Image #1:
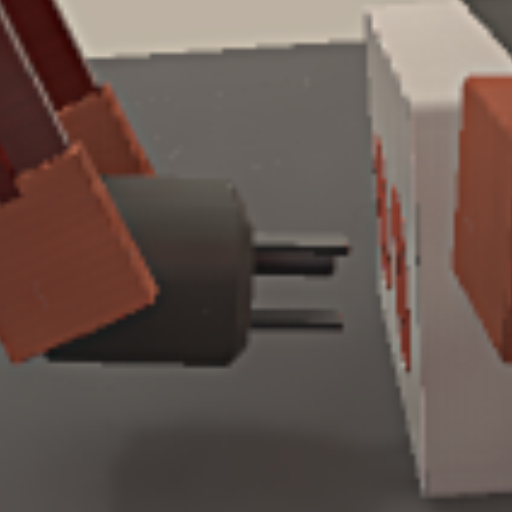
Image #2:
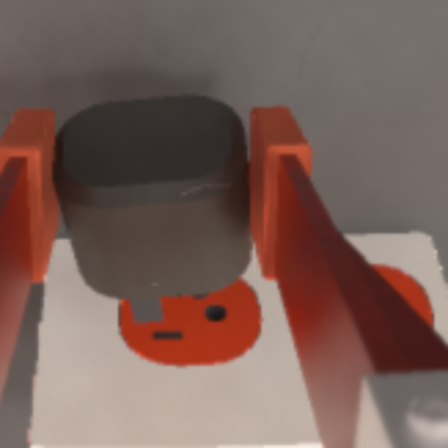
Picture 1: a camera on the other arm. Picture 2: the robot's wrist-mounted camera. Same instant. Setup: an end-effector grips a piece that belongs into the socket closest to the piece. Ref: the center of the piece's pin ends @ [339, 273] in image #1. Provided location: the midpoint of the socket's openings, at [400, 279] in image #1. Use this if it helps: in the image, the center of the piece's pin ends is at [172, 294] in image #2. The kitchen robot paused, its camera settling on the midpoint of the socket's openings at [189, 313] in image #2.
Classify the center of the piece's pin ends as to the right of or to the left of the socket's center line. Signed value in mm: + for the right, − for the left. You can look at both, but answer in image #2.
-3.9

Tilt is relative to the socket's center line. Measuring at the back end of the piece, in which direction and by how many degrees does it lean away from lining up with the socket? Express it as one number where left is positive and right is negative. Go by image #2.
+6°

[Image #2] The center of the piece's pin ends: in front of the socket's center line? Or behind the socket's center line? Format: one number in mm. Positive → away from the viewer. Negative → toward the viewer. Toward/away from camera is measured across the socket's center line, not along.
-3.3

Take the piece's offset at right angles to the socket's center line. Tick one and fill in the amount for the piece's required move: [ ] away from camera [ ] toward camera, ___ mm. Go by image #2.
Away from camera, 3.3 mm

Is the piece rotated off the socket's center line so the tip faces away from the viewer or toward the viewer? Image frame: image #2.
away

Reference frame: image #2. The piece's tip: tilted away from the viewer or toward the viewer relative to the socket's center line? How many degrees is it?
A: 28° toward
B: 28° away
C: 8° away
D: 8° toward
C
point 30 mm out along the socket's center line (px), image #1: [220, 291]
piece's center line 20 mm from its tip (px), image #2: [163, 238]
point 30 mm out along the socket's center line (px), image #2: [193, 218]
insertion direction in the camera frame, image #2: [0.01, 0.81, 0.59]
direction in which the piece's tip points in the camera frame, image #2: [0.12, 0.71, 0.69]
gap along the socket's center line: 10.2 mm
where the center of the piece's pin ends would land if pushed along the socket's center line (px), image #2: [172, 324]
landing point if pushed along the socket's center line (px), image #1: [401, 268]

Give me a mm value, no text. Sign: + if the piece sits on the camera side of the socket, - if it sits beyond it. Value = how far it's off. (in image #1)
4.8
